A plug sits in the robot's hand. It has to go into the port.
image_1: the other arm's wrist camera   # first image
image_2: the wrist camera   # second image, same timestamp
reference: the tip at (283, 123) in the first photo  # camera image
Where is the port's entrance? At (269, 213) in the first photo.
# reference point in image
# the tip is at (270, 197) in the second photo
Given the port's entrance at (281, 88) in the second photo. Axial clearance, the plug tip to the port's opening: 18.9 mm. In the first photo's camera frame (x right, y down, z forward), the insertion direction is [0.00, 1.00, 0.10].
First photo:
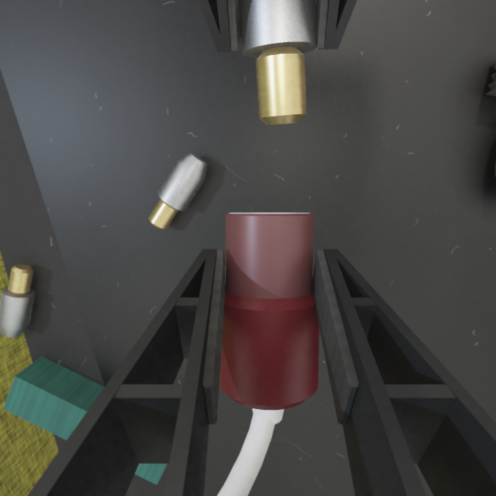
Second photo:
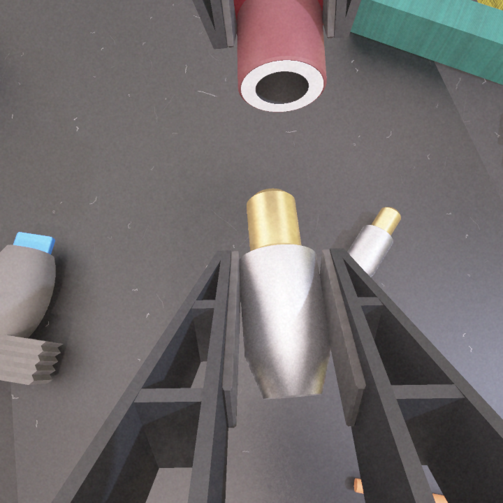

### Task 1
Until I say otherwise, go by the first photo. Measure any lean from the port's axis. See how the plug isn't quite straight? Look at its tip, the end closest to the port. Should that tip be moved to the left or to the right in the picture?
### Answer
Left
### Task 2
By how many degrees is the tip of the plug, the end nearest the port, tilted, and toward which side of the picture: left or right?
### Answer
4° to the right
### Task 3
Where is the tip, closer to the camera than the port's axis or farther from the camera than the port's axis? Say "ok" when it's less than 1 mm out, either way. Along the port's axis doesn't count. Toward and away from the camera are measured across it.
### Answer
Farther
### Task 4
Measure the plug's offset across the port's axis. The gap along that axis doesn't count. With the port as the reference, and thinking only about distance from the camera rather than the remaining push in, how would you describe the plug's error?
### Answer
Further from the camera than the target
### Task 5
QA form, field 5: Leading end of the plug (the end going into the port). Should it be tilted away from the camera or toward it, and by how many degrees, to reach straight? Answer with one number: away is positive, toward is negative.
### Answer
-11°
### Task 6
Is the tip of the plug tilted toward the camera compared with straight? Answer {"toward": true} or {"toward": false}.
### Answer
{"toward": false}
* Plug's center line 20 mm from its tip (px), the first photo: (278, 17)
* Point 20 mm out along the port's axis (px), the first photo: (269, 107)
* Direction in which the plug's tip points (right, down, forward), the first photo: [0.08, 0.95, 0.29]
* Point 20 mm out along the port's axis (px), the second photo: (286, 186)
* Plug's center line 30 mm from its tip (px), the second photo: (286, 345)
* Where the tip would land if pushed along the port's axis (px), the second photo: (267, 114)
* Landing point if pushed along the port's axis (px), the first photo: (282, 213)
